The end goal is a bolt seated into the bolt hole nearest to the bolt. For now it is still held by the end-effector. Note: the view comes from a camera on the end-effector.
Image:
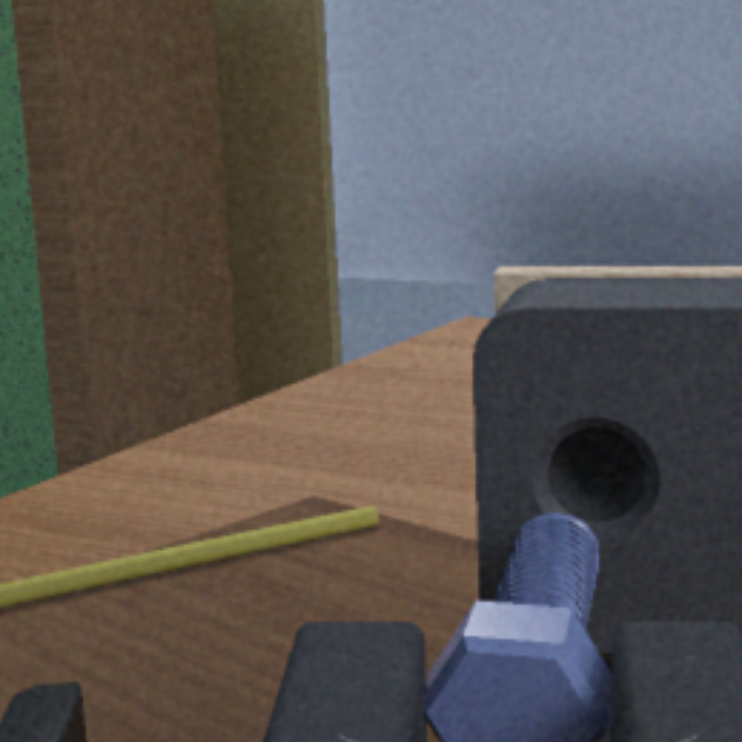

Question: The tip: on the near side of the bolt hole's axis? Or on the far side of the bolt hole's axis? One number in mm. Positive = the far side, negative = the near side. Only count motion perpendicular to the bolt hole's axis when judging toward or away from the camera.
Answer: 6.4

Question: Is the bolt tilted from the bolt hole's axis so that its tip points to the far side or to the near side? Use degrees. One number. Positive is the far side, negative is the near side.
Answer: -7

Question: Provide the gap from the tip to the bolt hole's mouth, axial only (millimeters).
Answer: 3.3 mm

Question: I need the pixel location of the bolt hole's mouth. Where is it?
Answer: (595, 479)

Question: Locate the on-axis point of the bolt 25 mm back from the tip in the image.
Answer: (515, 708)

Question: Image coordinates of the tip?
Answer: (557, 550)

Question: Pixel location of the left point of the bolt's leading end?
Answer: (516, 539)

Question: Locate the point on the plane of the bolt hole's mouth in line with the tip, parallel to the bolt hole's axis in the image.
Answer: (560, 538)
